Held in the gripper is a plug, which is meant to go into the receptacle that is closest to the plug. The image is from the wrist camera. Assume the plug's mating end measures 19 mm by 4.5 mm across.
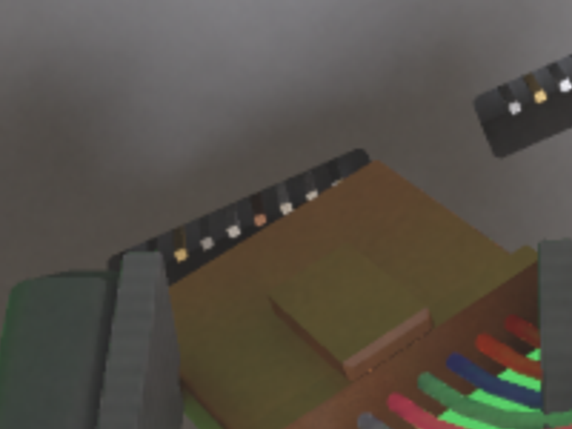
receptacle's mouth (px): (248, 233)
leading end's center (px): (264, 261)
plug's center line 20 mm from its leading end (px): (408, 389)
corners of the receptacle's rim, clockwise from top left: (103, 259), (364, 145), (390, 208), (131, 323)
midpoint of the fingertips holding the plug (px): (356, 313)
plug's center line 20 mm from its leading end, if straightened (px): (290, 400)
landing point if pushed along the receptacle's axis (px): (250, 186)

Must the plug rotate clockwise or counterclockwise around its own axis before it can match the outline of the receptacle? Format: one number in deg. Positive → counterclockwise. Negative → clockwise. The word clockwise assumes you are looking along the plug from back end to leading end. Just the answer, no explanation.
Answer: 0

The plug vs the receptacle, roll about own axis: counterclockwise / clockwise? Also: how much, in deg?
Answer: 0 deg

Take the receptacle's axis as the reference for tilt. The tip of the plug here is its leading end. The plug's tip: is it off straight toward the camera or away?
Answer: Toward, by 5°.

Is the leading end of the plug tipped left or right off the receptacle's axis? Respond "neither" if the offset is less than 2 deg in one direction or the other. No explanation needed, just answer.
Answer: left

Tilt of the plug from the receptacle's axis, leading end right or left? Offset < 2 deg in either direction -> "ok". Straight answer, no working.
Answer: left

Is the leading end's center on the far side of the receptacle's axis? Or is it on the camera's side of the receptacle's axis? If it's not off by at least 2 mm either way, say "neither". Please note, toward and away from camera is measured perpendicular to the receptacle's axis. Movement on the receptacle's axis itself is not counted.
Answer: camera's side
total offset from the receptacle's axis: 3 mm
